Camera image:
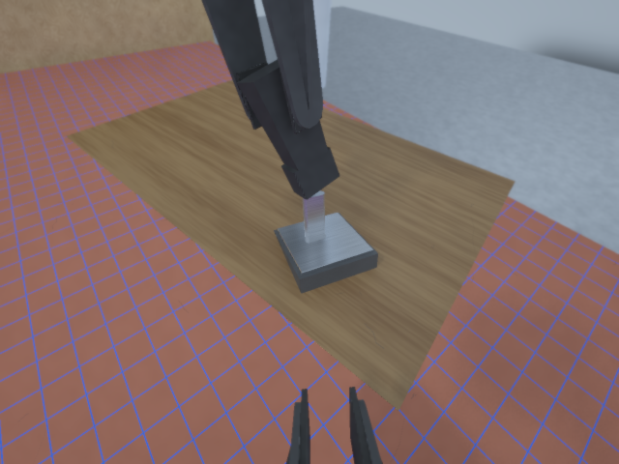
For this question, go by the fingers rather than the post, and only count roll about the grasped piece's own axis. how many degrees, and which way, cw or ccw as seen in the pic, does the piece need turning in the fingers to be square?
18° ccw
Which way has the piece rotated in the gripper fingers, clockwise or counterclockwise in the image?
Clockwise
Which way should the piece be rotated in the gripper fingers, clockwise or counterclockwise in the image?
Counterclockwise
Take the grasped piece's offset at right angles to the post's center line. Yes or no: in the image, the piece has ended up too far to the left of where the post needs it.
No
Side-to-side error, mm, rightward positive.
2.2 mm
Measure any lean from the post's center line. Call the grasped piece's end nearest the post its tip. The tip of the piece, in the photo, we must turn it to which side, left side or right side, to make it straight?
left
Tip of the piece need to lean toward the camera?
Yes
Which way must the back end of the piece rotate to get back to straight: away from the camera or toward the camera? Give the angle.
Away from the camera, 5°
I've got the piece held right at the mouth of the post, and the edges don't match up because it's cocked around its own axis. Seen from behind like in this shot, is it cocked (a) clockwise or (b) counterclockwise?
b
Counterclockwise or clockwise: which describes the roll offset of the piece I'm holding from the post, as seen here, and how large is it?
Counterclockwise, 9°.
